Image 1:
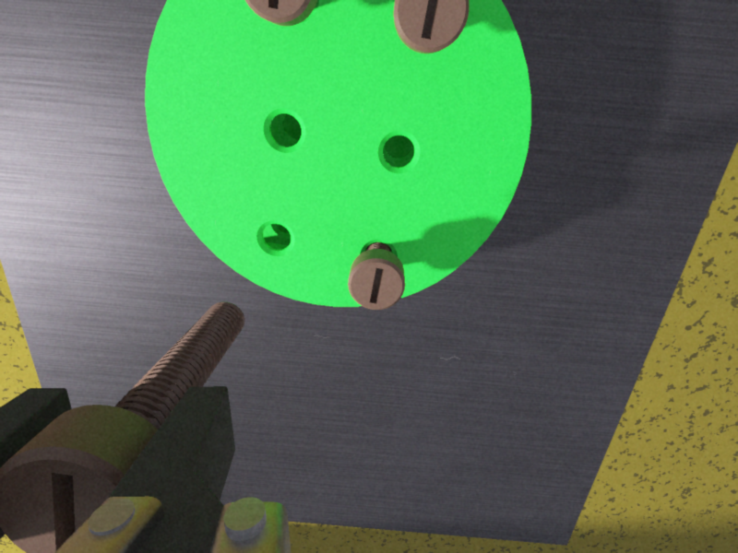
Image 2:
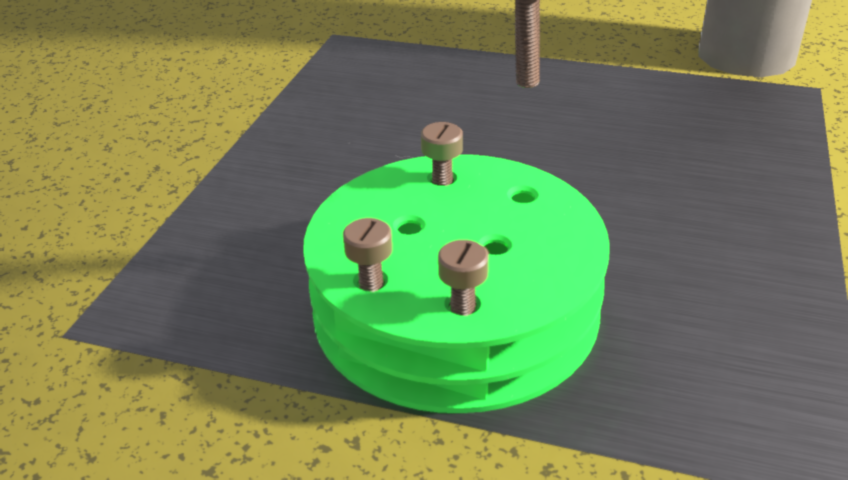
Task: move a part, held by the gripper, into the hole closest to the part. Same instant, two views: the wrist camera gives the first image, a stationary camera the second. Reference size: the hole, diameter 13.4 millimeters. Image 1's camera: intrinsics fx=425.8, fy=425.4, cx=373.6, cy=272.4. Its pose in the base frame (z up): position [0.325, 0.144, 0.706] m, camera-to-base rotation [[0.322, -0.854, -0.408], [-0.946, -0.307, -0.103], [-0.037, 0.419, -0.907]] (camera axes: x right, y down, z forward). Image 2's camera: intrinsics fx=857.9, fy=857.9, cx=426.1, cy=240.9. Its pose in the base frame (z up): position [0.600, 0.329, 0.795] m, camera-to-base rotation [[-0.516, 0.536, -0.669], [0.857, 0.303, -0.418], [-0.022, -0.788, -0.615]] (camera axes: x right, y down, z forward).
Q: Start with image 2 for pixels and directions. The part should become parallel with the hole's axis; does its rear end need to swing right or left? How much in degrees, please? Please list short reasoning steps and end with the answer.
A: Leading end at [527, 81]
30 mm back along its center line: [527, 29]
If it were straight, that would be at [530, 25]
The difference has a component of 3.3 px left
At about 2.11 px/mm, that's 3.3 / 2.11 = 1.6 mm
Its rear end leans asin(1.6 / 30) = 3° that way, so its leading end points right
=> 3° right

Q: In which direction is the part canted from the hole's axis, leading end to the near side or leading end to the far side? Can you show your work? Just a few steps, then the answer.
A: If it were straight, the part would be seen about 63° from end-on
It's seen about 55° from end-on
Its rear end leans 63 - 55 = 8° to the near side, so its leading end points to the far side
=> far side

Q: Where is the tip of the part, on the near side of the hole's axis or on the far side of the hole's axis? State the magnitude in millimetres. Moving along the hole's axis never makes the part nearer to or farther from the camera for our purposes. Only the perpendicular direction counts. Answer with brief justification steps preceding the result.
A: Image 2: leading end at [527, 81], hole at [523, 194]
Image 1: leading end at [226, 318], hole at [275, 238]
Let g be the gap along the axis, d the offset away from image 2's camera, and s the offset to the right in image 2
s ≈ -0.9 mm
In image 2 it looks 56.2 mm out along the axis: 0.82 g + 0.57 d = 56.2
In image 1 it looks 1.9 mm across the axis (right is positive): 0.68 d - 0.73 s = 1.9
Solving: g = 67.3 mm, d = 1.8 mm
=> 1.8 mm to the far side
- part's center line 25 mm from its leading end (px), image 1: [194, 357]
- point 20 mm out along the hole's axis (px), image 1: [263, 255]
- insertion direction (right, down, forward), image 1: [0.04, -0.42, 0.91]
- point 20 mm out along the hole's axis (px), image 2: [524, 163]
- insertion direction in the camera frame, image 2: [0.02, 0.79, 0.62]
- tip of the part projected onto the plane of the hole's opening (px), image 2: [521, 192]
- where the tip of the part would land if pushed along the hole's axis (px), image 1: [278, 242]

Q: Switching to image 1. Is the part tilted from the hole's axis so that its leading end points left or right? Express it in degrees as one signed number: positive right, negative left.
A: -2

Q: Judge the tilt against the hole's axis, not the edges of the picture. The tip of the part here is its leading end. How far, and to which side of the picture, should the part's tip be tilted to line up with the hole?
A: 2° to the right
